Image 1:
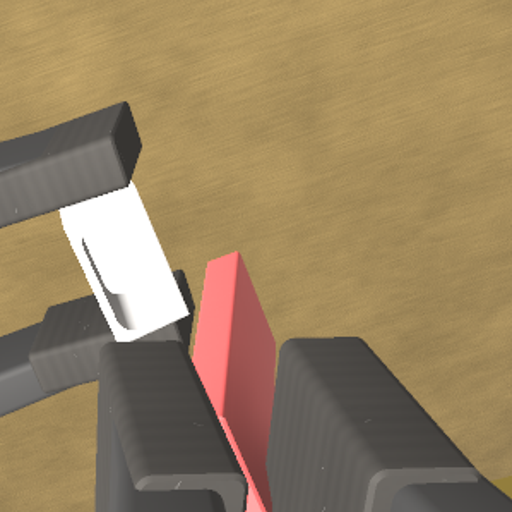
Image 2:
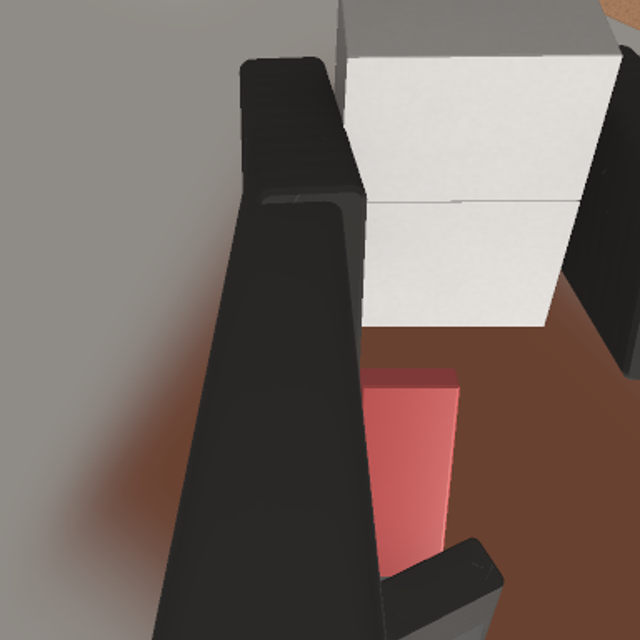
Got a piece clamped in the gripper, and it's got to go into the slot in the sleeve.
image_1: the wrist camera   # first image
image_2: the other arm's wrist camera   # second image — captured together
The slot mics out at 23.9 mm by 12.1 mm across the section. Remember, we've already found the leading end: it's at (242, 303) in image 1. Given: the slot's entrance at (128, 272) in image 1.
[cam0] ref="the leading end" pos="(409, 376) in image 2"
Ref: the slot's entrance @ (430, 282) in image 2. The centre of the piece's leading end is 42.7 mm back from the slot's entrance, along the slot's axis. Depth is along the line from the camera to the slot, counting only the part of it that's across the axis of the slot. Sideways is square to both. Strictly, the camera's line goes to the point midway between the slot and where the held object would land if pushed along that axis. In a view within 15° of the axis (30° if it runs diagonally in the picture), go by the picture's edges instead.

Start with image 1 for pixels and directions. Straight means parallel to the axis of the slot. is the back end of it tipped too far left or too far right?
left
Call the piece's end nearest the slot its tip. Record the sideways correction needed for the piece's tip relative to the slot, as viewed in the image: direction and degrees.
Left, 15°
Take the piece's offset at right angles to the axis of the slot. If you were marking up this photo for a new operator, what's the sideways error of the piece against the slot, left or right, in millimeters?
Right, 14.9 mm
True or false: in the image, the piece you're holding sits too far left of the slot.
False
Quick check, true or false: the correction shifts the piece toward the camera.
False
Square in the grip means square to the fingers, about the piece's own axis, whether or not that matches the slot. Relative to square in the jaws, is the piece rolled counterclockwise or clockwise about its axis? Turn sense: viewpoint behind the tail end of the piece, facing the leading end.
counterclockwise
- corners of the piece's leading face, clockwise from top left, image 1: (206, 261), (239, 249), (276, 344), (244, 354)
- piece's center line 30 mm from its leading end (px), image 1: (234, 402)
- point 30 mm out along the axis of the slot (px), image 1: (150, 327)
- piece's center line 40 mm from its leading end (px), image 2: (397, 537)
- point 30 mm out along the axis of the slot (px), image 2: (411, 407)
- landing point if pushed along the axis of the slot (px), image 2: (434, 205)
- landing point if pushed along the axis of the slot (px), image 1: (193, 228)
